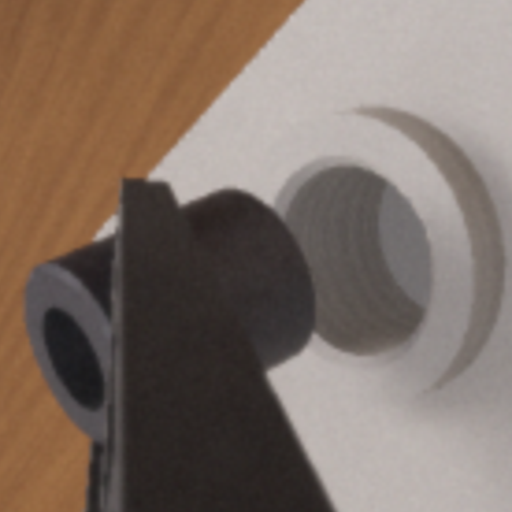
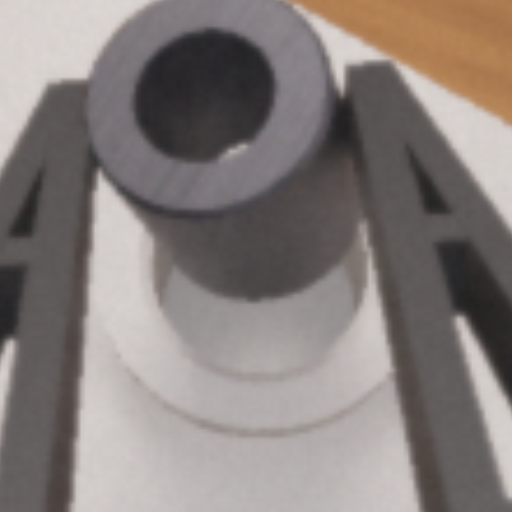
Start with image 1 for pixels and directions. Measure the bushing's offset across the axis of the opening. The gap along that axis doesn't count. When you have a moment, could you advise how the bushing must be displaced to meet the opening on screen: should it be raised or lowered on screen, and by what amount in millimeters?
Lowered, 1.9 mm
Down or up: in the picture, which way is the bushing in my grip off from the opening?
up
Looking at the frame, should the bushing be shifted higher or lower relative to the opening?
Lower
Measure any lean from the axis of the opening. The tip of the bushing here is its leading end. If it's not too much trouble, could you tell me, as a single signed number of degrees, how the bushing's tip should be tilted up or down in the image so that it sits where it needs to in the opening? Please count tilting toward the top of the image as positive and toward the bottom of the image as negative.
-7°
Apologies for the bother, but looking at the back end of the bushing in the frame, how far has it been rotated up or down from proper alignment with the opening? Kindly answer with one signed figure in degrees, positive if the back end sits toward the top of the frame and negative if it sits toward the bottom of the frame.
-7°
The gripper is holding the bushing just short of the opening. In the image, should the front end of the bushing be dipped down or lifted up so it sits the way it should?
down
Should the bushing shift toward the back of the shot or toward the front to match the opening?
Toward the front
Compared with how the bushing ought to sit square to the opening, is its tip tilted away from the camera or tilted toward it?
Toward it
